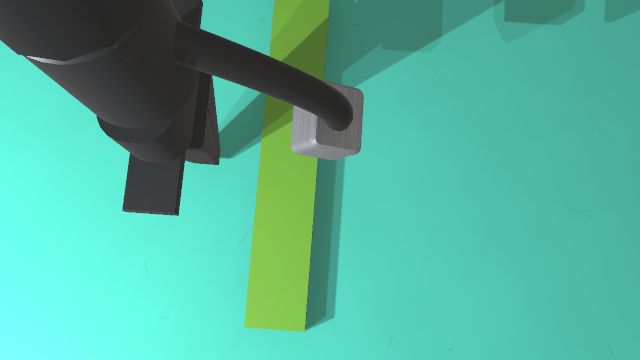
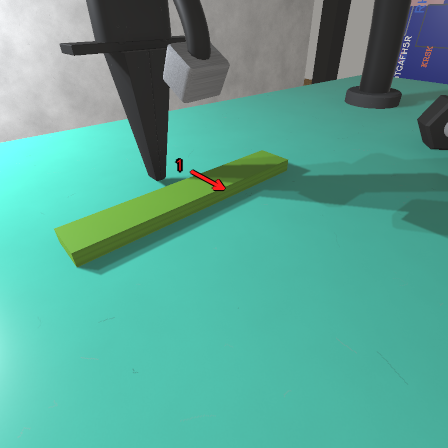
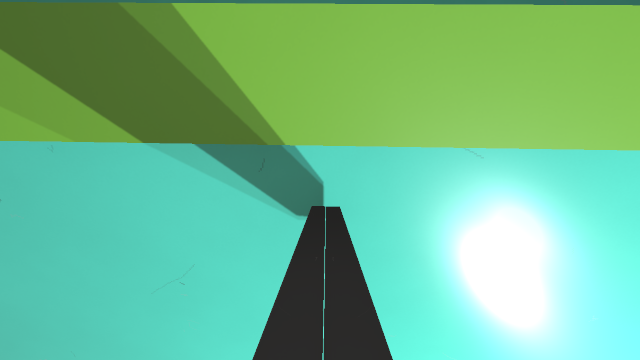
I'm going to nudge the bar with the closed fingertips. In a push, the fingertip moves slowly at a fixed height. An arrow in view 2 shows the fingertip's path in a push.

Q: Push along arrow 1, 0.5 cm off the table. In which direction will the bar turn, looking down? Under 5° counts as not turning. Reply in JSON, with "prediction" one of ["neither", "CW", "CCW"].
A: {"prediction": "CW"}
